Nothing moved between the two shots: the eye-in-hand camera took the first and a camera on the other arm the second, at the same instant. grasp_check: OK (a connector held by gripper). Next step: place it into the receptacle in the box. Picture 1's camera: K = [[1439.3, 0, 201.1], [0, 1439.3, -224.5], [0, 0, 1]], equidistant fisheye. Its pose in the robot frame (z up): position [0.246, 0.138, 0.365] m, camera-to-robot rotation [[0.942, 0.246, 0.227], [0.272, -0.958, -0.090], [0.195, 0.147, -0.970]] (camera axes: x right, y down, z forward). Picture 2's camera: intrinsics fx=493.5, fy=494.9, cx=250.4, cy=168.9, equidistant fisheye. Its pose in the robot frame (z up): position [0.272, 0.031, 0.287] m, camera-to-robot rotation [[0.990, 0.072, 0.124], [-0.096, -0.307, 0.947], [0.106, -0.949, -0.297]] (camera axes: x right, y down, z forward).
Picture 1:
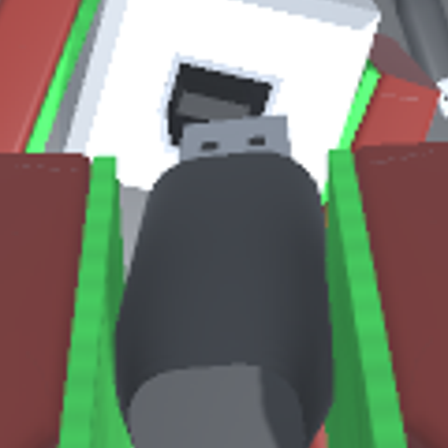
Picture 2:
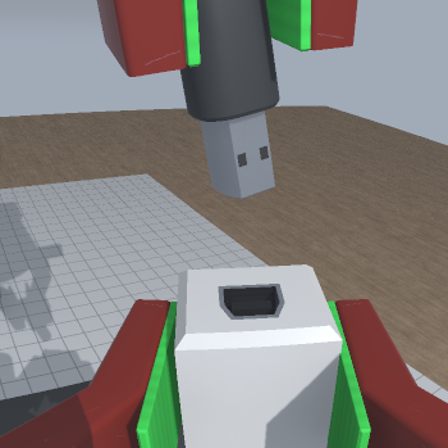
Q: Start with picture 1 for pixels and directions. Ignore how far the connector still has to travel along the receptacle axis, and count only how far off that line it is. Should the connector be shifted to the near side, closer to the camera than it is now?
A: No
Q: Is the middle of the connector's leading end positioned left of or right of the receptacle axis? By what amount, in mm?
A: right, 1.0 mm
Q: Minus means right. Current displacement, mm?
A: -1.0 mm
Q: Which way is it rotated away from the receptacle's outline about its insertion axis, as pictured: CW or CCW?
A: CCW
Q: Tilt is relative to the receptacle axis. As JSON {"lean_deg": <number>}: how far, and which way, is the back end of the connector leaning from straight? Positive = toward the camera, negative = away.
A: {"lean_deg": 4}
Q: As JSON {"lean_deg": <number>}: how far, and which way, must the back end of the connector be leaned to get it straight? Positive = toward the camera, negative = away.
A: {"lean_deg": -4}
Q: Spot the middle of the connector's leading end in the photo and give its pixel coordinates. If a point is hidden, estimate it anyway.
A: [241, 161]
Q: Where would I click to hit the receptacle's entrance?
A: [214, 113]
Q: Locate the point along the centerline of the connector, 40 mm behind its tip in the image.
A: [217, 431]
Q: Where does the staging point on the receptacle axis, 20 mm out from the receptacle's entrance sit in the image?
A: [240, 204]
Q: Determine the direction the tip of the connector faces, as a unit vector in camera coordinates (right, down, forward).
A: [0.06, -0.11, 0.99]
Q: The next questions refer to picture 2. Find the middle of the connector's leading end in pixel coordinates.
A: [246, 187]
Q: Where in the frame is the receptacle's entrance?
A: [251, 301]
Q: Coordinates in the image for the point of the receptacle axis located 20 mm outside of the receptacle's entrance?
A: [252, 183]
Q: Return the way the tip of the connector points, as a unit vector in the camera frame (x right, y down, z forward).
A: [0.15, 0.93, 0.34]
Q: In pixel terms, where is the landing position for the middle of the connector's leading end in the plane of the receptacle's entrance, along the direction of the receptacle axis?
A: [246, 291]
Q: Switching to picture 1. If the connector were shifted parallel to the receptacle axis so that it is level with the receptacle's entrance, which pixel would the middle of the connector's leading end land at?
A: [217, 82]
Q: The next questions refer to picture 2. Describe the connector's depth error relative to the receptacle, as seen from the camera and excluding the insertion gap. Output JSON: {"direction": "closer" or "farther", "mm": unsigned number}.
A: {"direction": "farther", "mm": 2.9}
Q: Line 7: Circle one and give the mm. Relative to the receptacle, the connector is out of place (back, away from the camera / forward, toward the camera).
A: Back, away from the camera, 2.9 mm
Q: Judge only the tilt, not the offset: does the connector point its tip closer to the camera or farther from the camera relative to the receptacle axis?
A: farther
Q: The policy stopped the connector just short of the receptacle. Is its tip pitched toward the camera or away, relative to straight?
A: Its tip is pitched away from the camera.
